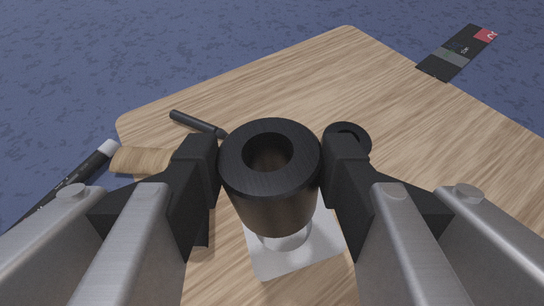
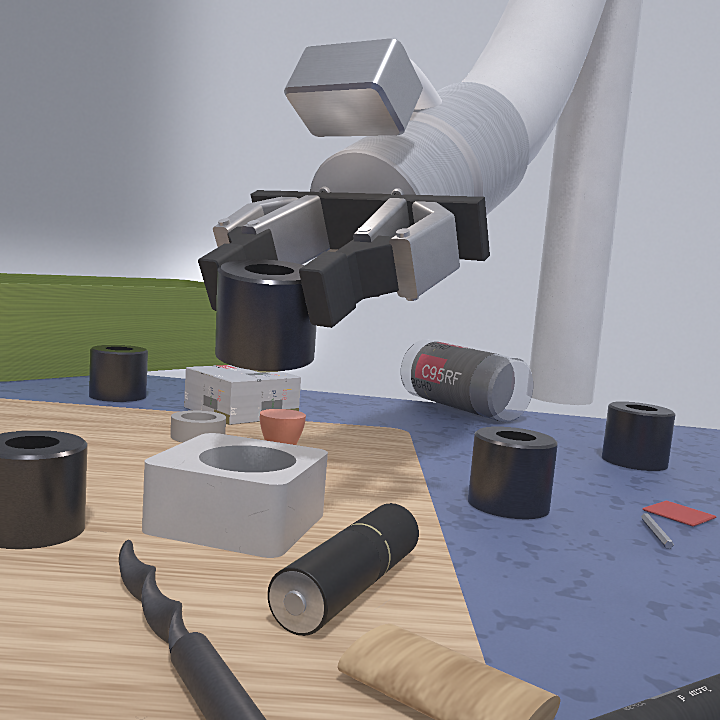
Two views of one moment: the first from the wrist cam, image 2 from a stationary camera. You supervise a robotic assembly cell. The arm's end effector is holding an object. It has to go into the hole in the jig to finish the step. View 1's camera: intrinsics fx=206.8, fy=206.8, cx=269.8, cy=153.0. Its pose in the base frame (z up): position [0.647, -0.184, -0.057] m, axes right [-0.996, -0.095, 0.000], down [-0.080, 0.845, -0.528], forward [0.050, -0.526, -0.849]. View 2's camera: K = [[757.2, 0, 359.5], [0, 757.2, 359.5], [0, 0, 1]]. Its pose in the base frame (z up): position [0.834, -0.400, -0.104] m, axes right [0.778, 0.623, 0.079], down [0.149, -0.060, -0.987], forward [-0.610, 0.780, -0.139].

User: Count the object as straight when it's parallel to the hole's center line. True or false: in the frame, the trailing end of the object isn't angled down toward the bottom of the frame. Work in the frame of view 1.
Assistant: True
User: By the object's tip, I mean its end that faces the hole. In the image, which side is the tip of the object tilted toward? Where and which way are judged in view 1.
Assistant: Right
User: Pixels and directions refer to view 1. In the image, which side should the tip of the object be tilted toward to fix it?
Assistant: Left
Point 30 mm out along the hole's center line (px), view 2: (253, 375)
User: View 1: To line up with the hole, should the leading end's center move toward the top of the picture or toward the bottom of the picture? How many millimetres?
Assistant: 0 mm
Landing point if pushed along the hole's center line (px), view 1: (274, 219)
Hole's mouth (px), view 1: (282, 219)
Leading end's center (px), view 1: (275, 196)
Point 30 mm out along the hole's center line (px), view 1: (285, 202)
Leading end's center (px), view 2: (265, 354)
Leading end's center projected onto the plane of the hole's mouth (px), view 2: (258, 460)
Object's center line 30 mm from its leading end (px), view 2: (269, 269)
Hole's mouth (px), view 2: (248, 458)
